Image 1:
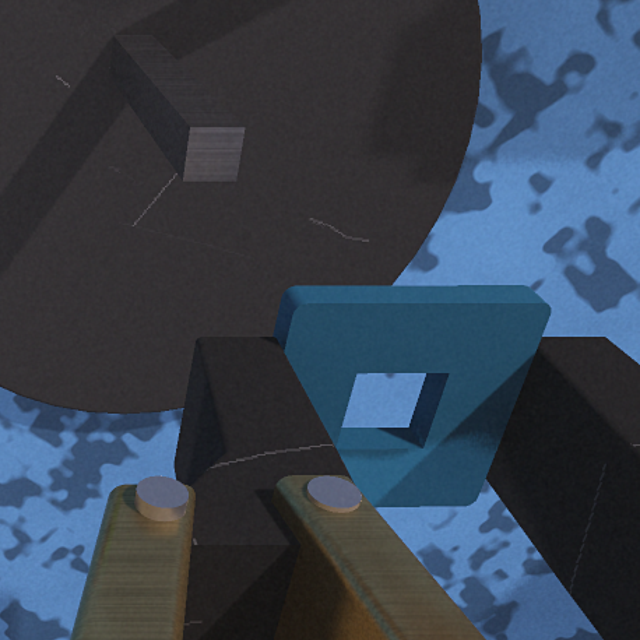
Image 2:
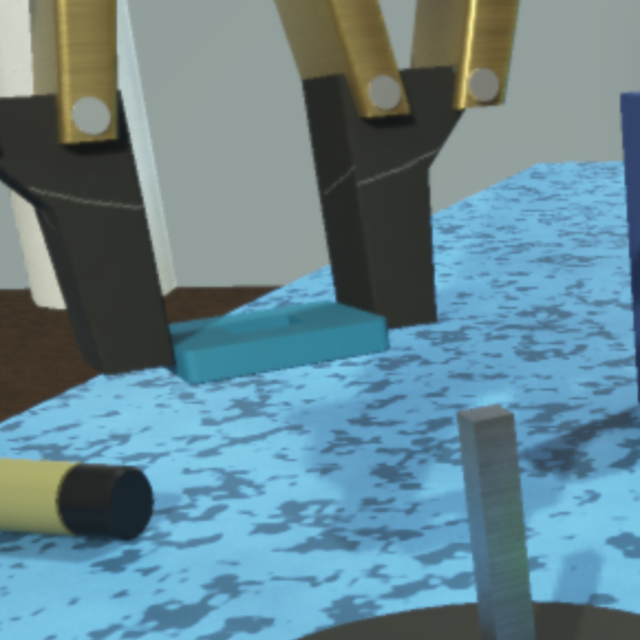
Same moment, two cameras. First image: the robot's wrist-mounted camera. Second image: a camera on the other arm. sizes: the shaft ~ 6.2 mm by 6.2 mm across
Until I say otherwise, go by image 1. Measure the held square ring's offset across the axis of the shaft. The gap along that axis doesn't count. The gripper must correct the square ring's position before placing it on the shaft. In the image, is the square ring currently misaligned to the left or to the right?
To the right
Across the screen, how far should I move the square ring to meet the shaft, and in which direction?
22.2 mm to the left
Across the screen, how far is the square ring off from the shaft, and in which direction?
22.2 mm to the right
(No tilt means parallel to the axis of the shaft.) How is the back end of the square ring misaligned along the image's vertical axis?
Tilted down
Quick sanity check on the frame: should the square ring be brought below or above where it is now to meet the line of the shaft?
Above
